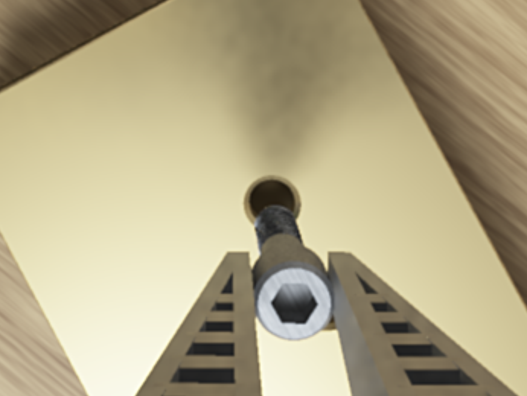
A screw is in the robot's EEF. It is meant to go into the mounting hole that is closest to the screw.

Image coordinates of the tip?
(275, 225)
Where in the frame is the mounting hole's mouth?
(272, 204)
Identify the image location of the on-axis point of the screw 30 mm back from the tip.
(293, 301)
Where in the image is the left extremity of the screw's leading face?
(254, 229)
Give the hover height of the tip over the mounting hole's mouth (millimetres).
12.8 mm
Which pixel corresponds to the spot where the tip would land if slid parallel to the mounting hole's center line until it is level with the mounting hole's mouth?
(272, 204)
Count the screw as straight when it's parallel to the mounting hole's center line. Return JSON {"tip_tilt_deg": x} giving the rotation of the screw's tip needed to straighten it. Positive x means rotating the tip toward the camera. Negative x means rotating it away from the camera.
{"tip_tilt_deg": -3}
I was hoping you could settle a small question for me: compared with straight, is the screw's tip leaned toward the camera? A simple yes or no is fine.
Yes
